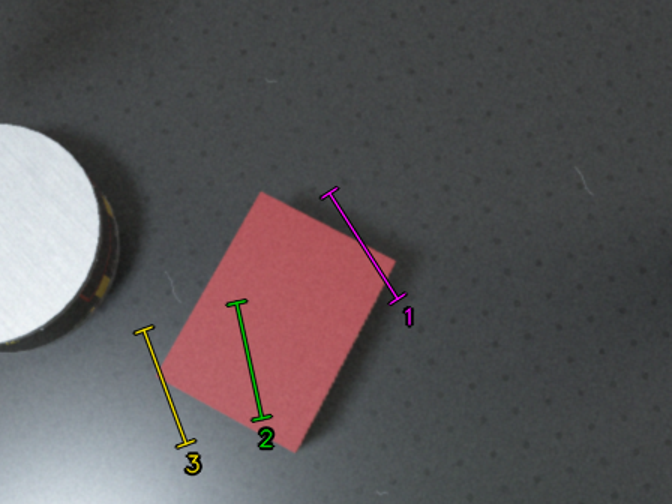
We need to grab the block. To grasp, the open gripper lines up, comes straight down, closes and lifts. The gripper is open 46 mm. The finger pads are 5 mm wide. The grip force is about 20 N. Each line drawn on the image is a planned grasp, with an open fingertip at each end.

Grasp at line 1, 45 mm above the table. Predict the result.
The fingers miss it, and close on air.
